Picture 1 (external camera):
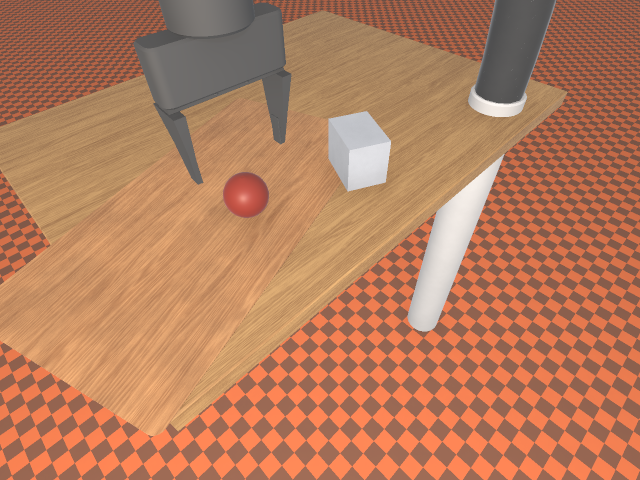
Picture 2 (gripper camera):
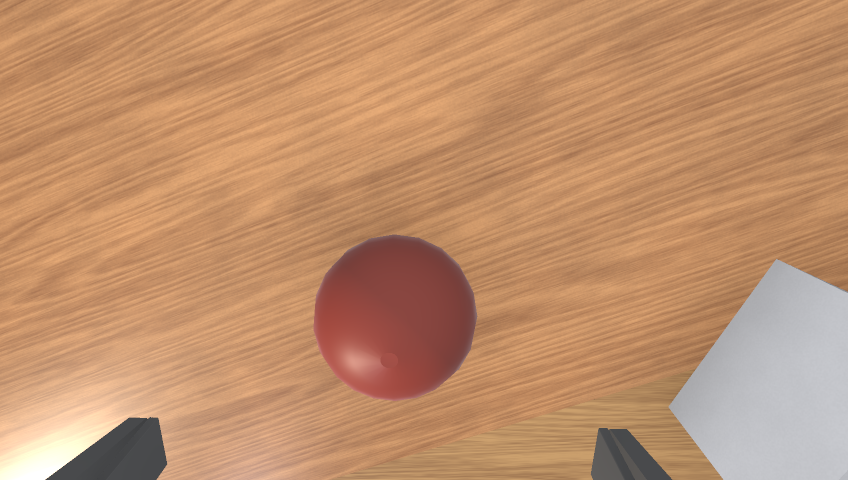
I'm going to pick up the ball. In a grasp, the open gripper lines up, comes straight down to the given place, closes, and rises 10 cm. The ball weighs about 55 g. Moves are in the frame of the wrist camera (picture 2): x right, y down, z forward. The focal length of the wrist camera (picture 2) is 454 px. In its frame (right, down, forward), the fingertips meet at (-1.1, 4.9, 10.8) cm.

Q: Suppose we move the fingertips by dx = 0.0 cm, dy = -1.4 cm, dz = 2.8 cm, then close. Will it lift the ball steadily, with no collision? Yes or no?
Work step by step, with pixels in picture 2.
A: Open fingertips: (218, 350) and (557, 358)
Their height above the table: 5.2 cm
Way in: clear.
The fingers overlap it by 0.4 cm from their tips.
They meet a corner or a slope.
That's too steep for friction to hold.
Answer: No
